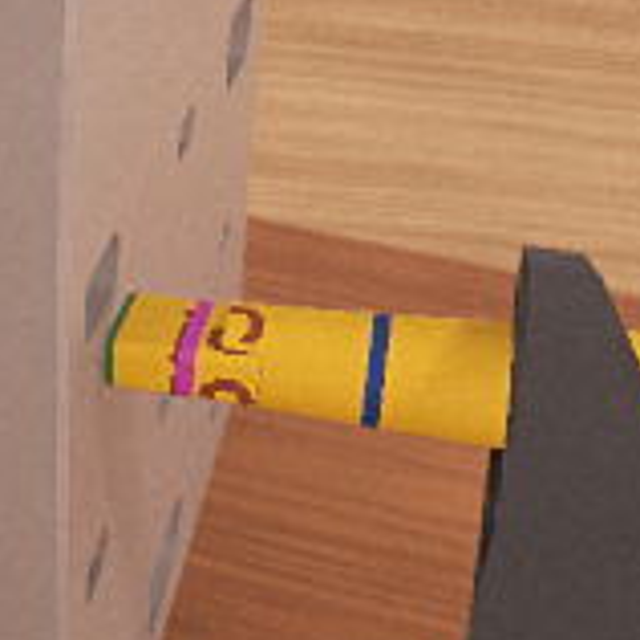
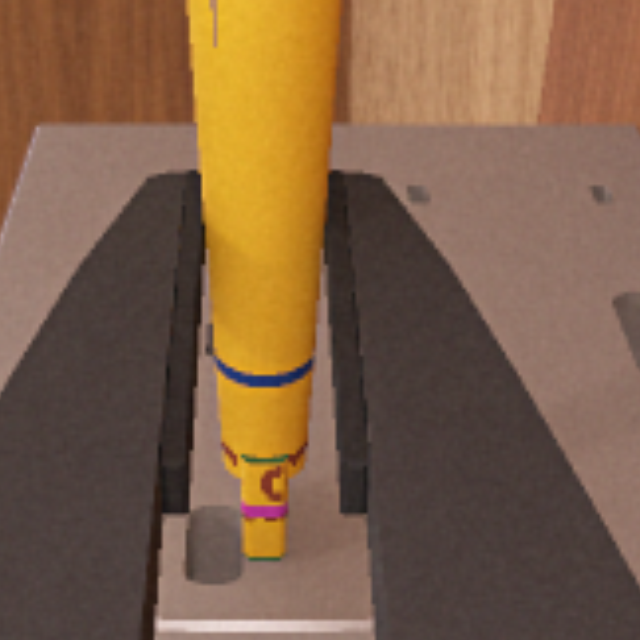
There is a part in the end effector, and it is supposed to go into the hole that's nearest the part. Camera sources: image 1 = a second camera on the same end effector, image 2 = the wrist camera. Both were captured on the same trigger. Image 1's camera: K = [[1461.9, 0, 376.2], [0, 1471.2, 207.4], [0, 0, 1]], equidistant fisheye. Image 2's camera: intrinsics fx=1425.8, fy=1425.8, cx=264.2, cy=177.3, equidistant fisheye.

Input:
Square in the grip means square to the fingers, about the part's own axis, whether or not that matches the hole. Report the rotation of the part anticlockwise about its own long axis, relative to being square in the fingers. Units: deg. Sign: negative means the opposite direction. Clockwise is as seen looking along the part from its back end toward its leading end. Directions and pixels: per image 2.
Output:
0.0
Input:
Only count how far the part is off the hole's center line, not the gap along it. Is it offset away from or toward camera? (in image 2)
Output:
Away
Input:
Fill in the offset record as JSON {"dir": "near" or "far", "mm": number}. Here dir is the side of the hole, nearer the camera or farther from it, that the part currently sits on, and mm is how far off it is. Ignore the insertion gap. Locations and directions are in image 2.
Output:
{"dir": "far", "mm": 1}
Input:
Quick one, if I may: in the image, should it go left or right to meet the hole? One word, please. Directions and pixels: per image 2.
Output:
left
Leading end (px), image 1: [117, 336]
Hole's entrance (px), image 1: [102, 285]
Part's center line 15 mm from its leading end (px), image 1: [315, 362]
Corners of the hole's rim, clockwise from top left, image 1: [119, 224], [117, 287], [84, 351], [85, 284]
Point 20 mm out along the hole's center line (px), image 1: [373, 320]
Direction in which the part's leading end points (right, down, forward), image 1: [-0.99, -0.12, 0.02]
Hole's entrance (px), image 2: [214, 543]
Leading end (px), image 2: [264, 527]
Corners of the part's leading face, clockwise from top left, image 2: [244, 496], [284, 496], [285, 560], [243, 560]
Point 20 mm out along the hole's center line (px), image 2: [209, 365]
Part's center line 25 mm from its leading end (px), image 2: [264, 297]
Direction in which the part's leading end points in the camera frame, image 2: [0.00, 0.89, 0.46]
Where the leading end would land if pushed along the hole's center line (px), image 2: [264, 536]
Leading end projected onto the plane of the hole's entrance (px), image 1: [104, 335]
